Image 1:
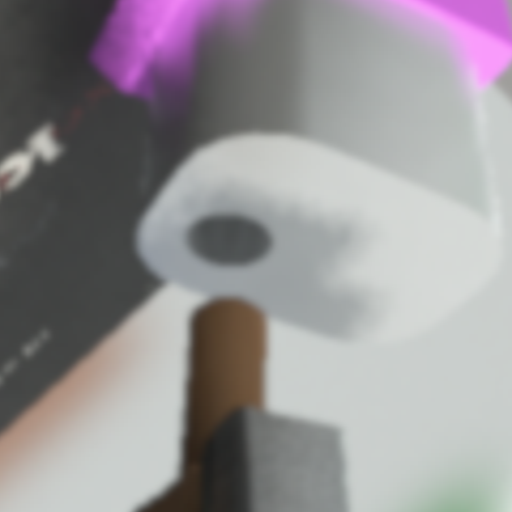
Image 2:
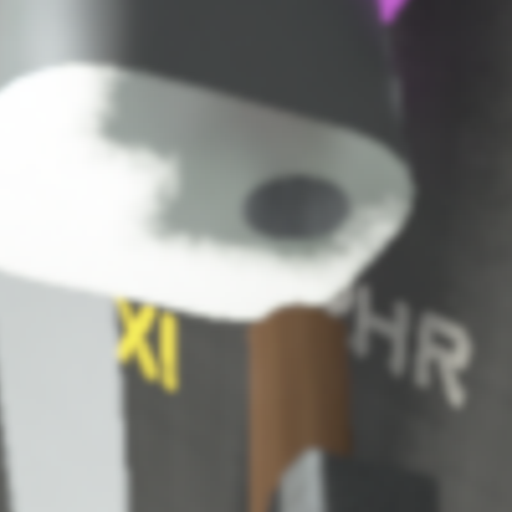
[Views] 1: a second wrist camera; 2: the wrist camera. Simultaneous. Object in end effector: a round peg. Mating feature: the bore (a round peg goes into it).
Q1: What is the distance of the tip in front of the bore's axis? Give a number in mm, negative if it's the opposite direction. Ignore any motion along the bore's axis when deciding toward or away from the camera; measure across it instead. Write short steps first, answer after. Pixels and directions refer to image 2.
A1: Image 2: tip at x=297, y=317, bore at x=296, y=209
Image 1: tip at x=228, y=311, bore at x=228, y=241
Let g be the gap along the axis, d the offset away from image 2's camera, and s the offset to the right in image 2
s ≈ -0.6 mm
In image 2 it looks 10.7 mm out along the axis: 0.8 g + 0.6 d = 10.7
In image 1 it looks 8.7 mm out along the axis: 0.79 g - 0.61 d + 0.04 s = 8.7
Solving: g = 12.2 mm, d = 1.5 mm
Final answer: -1.5

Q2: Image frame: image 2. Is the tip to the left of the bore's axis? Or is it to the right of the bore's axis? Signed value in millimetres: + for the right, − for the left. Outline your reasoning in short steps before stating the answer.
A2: Tip at x=297, y=317, bore at x=296, y=209
Gap along the axis ≈ 12.2 mm
Pushed straight in, it lands at x=291, y=219
Its miss has a component of 5.7 px to the left
Scale that way ≈ 9.55 px/mm
Offset = 5.7 / 9.55 = 0.6 mm
Final answer: -0.6

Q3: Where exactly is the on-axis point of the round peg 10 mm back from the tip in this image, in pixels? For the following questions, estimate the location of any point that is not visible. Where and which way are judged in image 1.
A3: x=225, y=379

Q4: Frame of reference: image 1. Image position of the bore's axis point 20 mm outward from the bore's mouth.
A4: x=220, y=372

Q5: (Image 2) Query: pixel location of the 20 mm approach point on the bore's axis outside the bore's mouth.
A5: x=307, y=376

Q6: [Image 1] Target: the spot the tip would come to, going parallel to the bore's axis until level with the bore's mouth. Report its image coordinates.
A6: x=232, y=233
